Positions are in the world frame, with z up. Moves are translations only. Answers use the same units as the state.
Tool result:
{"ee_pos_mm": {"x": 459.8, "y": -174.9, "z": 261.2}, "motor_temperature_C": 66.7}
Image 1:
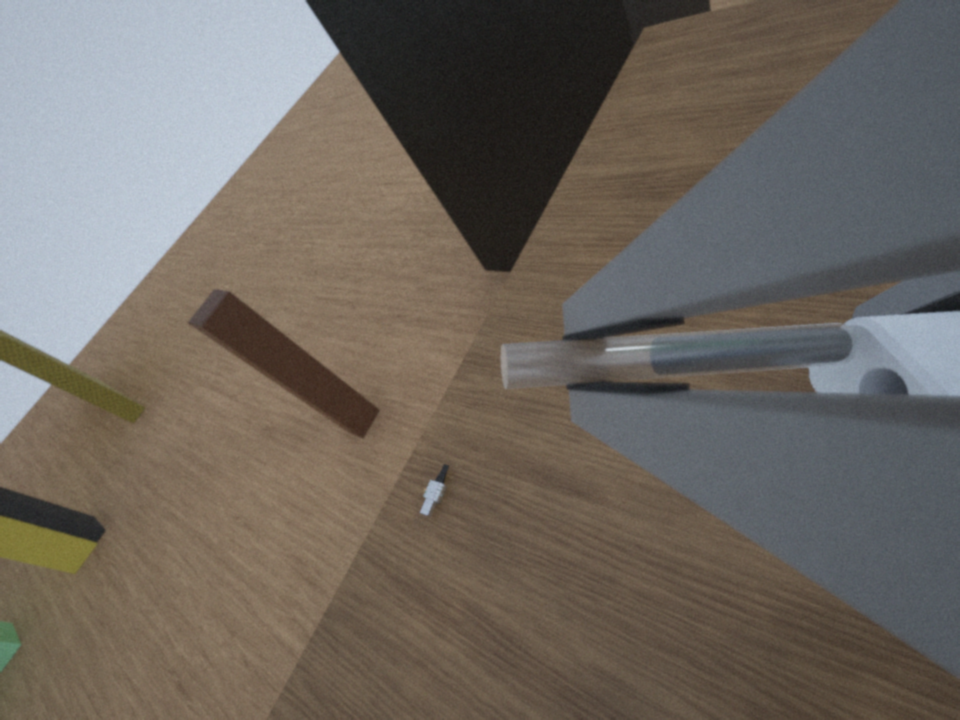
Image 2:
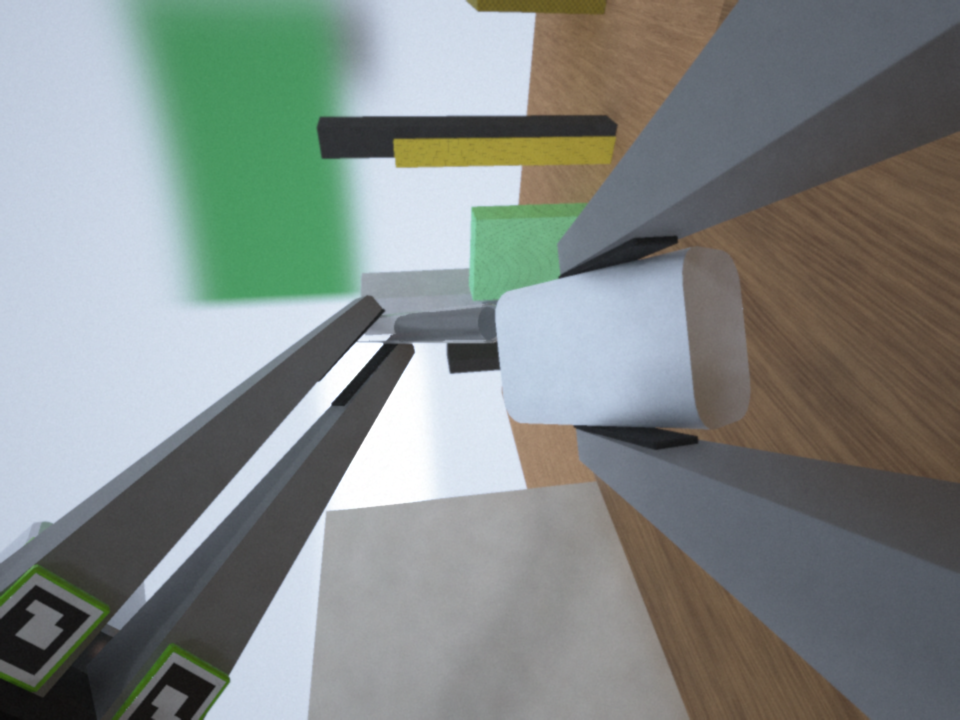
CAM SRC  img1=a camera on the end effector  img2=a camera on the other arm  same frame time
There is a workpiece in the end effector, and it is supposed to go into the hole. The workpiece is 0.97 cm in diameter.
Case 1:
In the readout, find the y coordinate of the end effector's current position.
-174.9 mm
